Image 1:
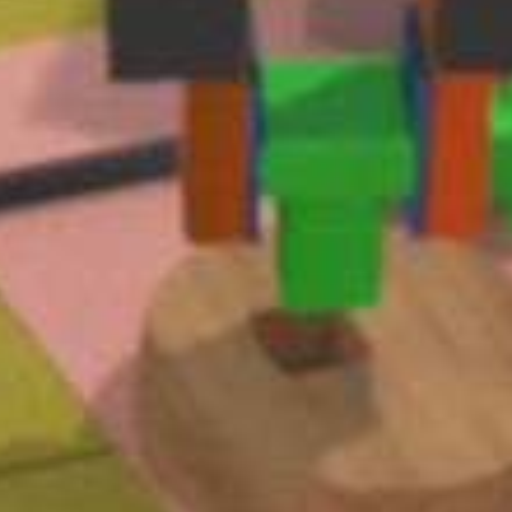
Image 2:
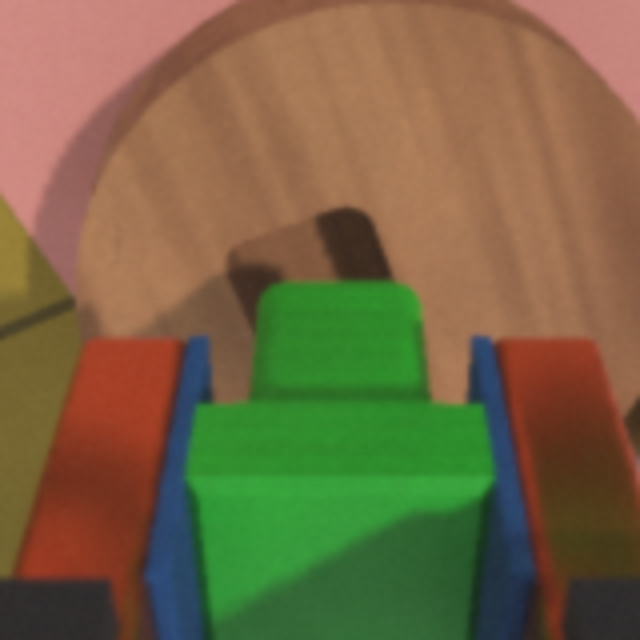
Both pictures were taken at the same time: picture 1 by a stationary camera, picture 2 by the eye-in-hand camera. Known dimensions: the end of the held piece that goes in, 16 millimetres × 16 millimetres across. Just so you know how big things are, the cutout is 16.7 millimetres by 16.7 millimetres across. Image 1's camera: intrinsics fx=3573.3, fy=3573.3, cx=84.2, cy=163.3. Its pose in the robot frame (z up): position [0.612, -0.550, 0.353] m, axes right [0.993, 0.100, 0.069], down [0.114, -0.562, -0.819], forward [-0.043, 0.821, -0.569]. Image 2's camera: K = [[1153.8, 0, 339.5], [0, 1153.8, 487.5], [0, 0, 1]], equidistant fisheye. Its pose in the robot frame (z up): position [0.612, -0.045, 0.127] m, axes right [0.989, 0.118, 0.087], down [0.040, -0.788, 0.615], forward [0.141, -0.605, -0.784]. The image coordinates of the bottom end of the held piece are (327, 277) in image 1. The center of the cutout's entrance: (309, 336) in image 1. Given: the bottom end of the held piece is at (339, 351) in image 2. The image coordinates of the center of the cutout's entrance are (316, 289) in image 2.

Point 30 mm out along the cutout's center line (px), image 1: (329, 179)
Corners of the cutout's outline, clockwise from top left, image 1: (239, 313), (336, 296), (379, 359), (280, 377)
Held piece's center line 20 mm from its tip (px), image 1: (330, 173)
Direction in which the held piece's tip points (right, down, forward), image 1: [0.02, 0.80, 0.60]
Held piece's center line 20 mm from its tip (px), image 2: (339, 478)
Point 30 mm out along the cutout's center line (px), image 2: (340, 451)
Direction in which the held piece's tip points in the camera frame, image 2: [0.00, -0.65, 0.76]
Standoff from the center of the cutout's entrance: 12.1 mm
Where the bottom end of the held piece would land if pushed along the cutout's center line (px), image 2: (330, 294)
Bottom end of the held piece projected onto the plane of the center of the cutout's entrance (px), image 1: (319, 339)

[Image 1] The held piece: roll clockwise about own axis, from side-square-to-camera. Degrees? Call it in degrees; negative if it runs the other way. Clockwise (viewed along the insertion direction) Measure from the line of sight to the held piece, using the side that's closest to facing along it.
-5

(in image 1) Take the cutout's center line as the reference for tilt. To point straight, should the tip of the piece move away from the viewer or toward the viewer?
toward

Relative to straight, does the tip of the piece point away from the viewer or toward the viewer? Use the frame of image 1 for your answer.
away

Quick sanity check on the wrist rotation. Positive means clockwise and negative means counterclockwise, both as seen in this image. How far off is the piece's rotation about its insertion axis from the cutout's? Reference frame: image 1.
19°

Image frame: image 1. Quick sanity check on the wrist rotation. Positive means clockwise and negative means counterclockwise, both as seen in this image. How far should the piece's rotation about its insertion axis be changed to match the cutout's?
-19°

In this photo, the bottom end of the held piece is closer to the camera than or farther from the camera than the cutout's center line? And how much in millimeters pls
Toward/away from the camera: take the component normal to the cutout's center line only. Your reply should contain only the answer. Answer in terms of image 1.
0.4 mm closer

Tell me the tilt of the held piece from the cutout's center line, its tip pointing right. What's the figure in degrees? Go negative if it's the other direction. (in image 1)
5

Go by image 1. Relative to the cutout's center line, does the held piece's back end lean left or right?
Left

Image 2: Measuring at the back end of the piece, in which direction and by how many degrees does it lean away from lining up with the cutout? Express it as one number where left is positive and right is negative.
+5°
